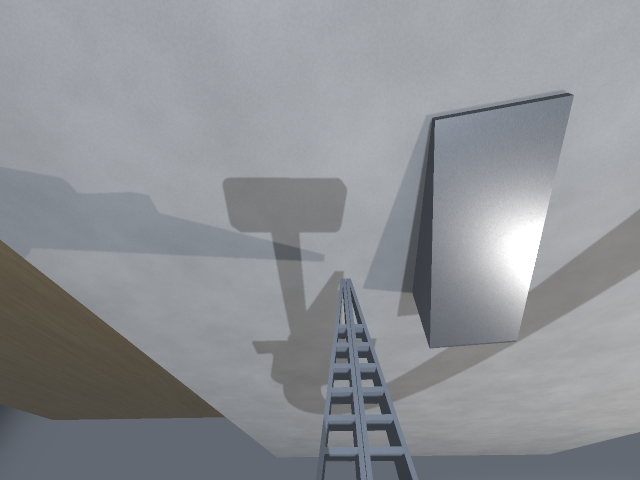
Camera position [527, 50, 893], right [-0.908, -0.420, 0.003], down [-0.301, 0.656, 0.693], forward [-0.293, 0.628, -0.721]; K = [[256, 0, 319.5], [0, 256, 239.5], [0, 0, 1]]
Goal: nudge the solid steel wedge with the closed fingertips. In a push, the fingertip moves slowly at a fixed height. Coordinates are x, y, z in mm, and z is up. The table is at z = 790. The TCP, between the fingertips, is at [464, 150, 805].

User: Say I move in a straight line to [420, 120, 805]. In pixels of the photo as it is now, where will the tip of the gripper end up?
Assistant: [444, 271]

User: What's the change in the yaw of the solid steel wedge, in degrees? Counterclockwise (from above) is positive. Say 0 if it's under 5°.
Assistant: 0
